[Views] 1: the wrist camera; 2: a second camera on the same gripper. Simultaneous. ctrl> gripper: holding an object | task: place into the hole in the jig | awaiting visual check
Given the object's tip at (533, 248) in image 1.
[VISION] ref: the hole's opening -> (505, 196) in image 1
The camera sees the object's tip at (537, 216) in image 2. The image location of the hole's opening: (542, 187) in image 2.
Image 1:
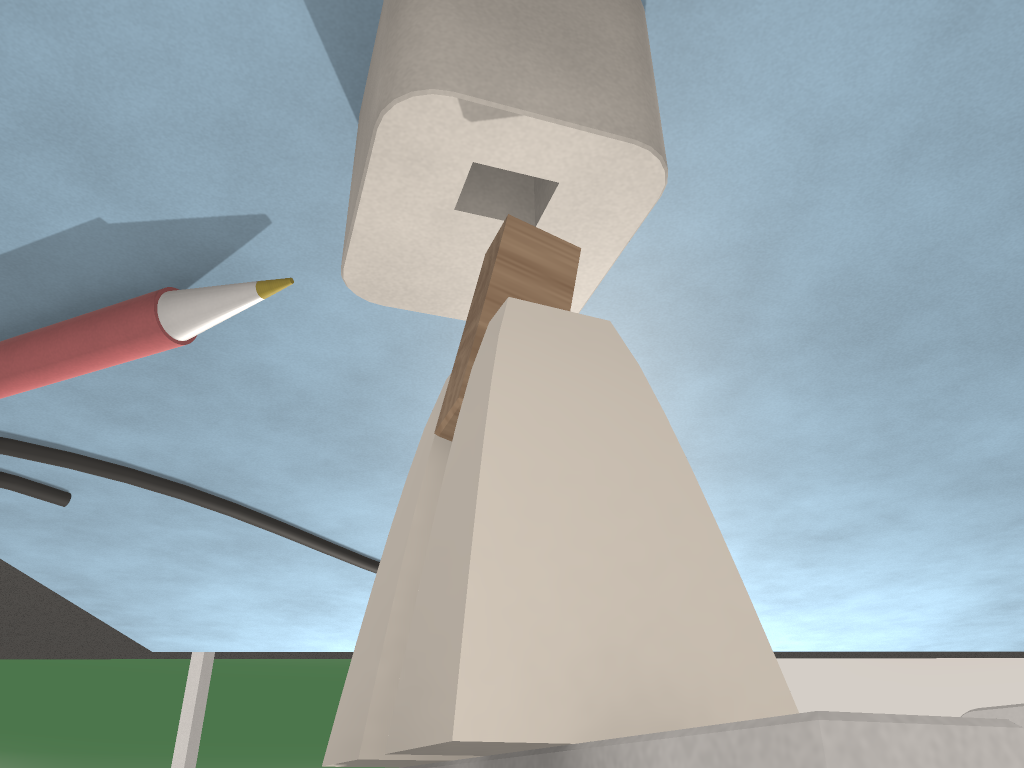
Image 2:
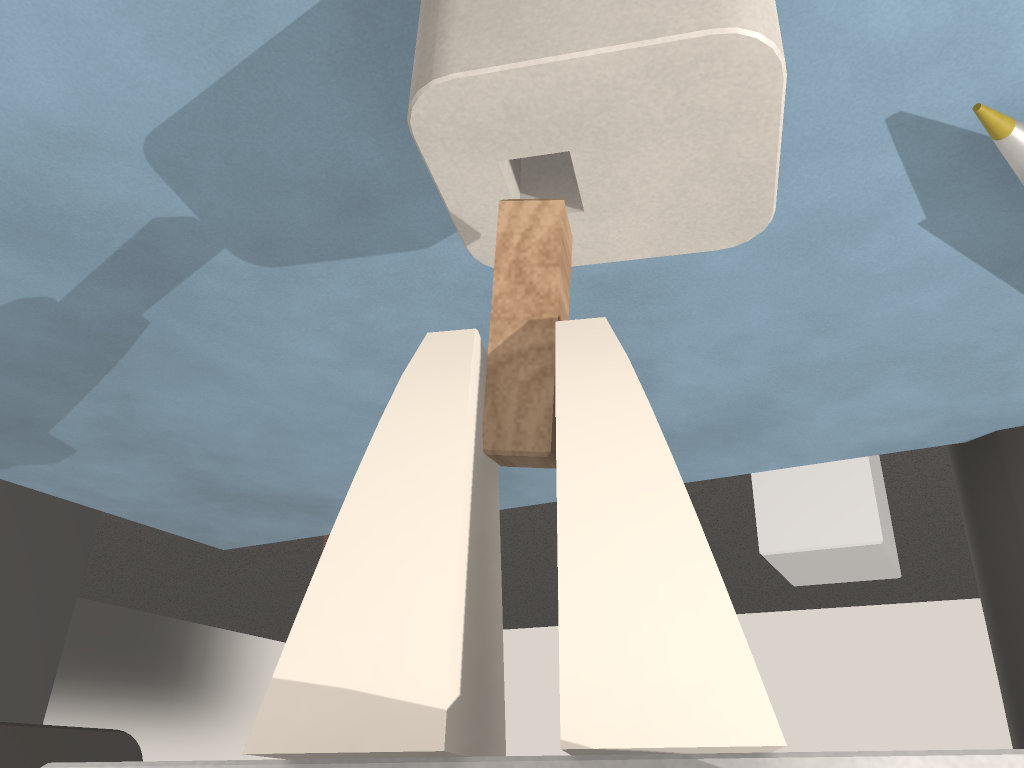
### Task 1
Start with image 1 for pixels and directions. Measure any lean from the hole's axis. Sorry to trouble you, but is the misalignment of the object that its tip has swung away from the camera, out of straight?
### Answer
Yes
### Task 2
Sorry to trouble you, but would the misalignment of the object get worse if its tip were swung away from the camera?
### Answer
Yes
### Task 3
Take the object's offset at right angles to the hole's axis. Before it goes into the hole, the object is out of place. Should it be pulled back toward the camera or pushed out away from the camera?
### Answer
Pulled back
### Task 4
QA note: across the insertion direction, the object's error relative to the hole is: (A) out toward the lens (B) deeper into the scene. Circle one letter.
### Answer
B
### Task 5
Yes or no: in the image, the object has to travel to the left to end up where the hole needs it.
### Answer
Yes
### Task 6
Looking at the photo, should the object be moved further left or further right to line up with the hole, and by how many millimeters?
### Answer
Further left, 4.2 mm
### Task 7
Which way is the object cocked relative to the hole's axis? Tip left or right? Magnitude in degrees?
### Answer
10 degrees right
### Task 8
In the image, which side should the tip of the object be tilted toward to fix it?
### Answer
Left
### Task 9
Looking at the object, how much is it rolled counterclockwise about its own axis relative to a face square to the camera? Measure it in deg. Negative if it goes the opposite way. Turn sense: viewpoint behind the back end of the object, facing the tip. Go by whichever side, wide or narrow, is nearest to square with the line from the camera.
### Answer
-15
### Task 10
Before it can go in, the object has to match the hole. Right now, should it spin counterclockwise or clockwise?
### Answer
counterclockwise
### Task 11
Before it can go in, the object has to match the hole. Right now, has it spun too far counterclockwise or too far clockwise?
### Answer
clockwise
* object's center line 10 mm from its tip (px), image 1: (522, 293)
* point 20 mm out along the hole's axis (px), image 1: (506, 297)
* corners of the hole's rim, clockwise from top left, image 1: (472, 162), (559, 182), (535, 227), (454, 209)
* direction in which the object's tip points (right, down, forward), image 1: [0.17, -0.77, 0.61]
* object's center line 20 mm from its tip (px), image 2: (529, 345)
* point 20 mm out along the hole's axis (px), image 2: (540, 293)
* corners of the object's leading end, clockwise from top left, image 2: (503, 199), (560, 198), (568, 232), (516, 232)
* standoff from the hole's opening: 9.4 mm
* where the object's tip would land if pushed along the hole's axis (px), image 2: (538, 167)
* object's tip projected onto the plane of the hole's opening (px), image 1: (531, 203)
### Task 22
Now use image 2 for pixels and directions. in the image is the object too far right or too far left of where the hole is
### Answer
too far left
